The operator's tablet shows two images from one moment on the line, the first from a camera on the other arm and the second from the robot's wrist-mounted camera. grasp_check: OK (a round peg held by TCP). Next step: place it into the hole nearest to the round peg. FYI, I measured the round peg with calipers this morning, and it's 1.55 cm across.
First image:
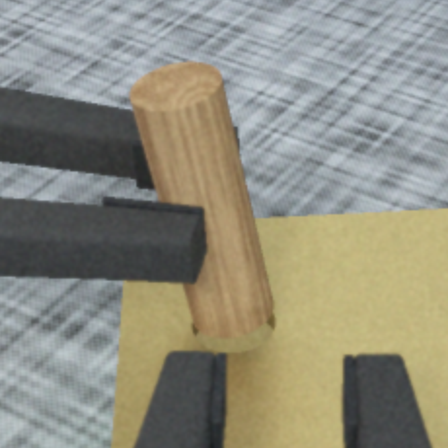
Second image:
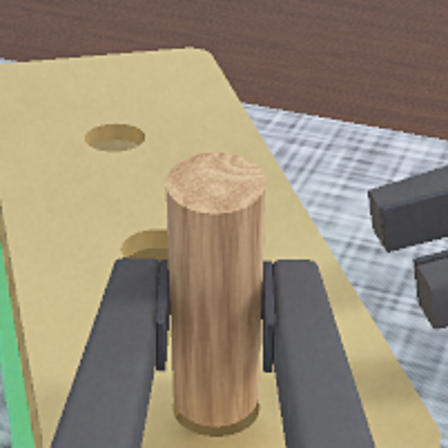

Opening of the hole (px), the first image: (233, 323)
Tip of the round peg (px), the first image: (232, 310)
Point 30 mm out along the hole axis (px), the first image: (224, 197)
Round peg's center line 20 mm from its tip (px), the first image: (211, 225)
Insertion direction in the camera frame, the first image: [0.01, 0.78, 0.63]
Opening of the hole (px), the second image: (216, 406)
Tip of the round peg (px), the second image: (215, 393)
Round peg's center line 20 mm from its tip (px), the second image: (215, 314)
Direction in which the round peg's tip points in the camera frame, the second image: [-0.01, 0.80, 0.60]
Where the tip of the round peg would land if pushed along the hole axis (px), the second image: (215, 407)
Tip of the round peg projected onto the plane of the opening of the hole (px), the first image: (233, 323)
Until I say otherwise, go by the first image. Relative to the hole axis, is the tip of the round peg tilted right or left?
Right
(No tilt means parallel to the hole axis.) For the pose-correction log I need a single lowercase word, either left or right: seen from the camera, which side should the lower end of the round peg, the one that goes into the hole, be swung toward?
left
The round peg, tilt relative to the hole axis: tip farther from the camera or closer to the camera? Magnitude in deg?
3 degrees closer
